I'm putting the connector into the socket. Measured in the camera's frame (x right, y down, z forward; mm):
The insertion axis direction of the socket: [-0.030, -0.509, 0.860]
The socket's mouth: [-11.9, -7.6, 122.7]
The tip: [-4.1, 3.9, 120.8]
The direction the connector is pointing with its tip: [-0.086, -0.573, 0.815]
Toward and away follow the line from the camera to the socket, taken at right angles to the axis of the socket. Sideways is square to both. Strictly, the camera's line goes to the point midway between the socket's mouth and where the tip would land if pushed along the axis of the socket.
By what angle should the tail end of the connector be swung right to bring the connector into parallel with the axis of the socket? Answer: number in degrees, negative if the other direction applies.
-4

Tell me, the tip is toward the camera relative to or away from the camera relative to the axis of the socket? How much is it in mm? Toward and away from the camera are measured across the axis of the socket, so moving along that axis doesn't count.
Away, 8.3 mm

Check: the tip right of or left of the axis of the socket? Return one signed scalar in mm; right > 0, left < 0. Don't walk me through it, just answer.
8.2

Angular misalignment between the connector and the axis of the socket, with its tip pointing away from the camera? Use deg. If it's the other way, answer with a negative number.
-4
